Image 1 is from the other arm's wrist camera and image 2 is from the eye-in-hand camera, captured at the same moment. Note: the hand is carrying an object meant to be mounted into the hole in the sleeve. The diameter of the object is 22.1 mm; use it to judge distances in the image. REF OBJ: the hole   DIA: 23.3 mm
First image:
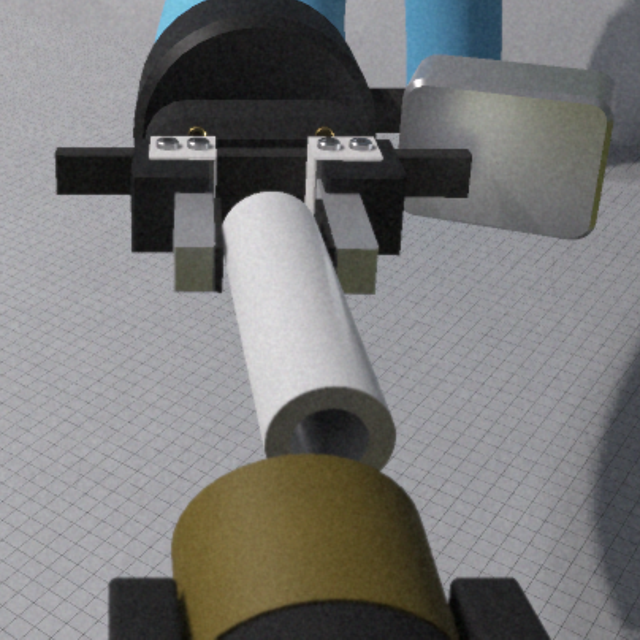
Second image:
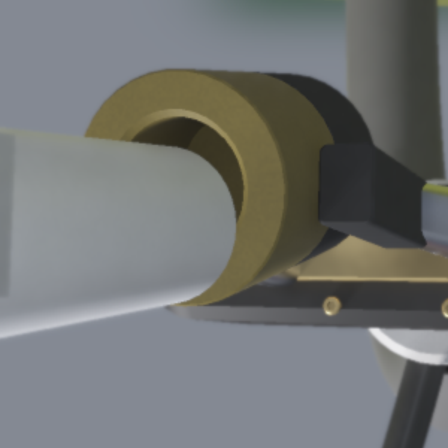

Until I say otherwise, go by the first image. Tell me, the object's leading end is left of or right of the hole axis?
Right
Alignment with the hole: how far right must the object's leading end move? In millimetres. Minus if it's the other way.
-8.9
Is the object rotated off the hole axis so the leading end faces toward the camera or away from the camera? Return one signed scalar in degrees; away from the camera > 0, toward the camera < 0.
-6
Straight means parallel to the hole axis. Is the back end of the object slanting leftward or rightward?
It slants leftward.
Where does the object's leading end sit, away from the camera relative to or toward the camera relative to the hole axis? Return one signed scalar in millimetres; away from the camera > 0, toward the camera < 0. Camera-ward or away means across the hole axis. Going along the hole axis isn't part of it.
-1.5
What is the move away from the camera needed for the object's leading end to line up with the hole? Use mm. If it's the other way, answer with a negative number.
1.5
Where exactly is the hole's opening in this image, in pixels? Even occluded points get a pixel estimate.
[295, 545]
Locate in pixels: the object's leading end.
[330, 441]
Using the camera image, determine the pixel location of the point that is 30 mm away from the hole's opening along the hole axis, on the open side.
[271, 413]
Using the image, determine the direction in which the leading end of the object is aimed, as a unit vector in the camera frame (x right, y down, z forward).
[0.00, 0.41, -0.91]
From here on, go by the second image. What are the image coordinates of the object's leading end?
[164, 224]
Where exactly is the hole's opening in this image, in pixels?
[175, 188]
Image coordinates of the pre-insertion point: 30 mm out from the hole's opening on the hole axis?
[70, 209]
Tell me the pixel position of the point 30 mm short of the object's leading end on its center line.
[35, 230]
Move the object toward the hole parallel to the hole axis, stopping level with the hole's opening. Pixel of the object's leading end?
[222, 209]
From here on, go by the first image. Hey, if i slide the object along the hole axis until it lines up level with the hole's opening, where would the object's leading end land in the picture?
[351, 528]
